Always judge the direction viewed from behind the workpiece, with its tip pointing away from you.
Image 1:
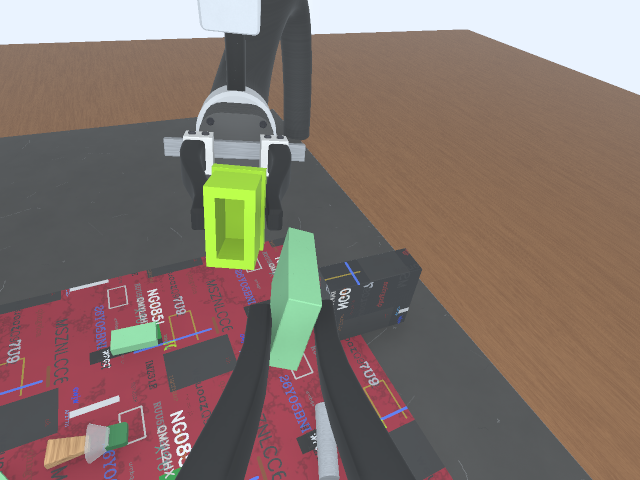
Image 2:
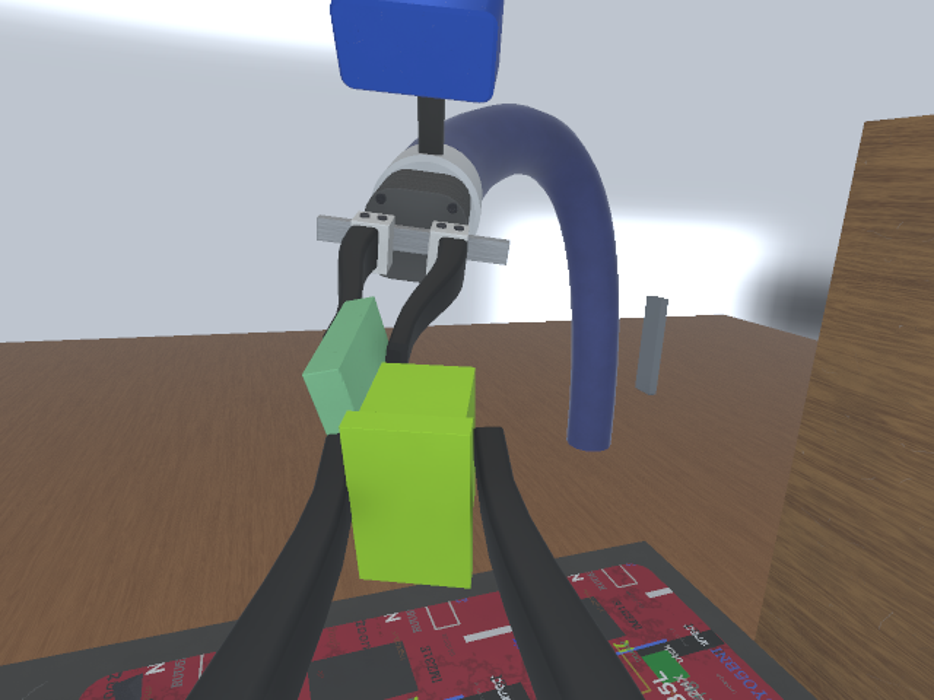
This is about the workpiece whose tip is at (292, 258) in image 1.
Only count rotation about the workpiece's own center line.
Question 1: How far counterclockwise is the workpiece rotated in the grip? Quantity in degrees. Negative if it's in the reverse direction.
-19
